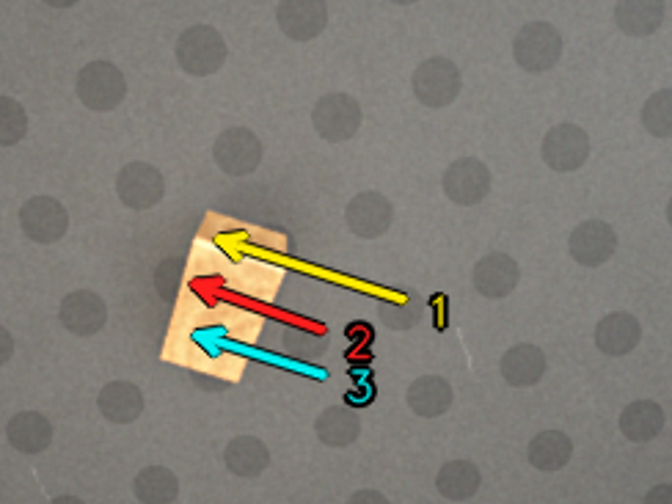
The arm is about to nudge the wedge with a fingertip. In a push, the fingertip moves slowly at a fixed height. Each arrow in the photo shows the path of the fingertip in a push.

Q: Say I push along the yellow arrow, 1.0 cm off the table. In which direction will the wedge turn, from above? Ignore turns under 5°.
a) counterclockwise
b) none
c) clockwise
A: a
